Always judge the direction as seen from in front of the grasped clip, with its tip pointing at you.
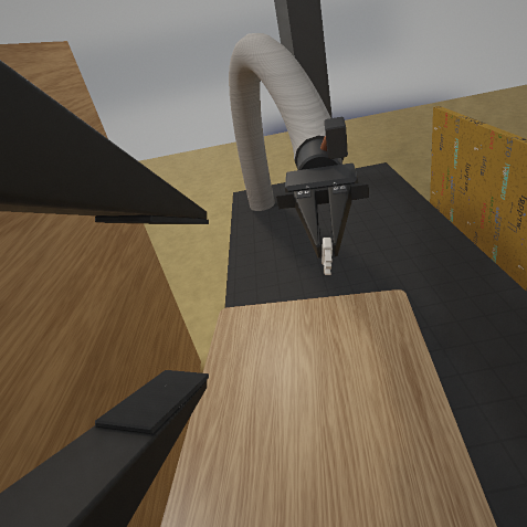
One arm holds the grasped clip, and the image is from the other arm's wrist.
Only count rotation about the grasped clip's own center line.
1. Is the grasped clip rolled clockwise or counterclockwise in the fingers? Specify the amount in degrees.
9.6 degrees clockwise
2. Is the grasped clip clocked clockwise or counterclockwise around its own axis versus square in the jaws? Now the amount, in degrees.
9.6 degrees clockwise
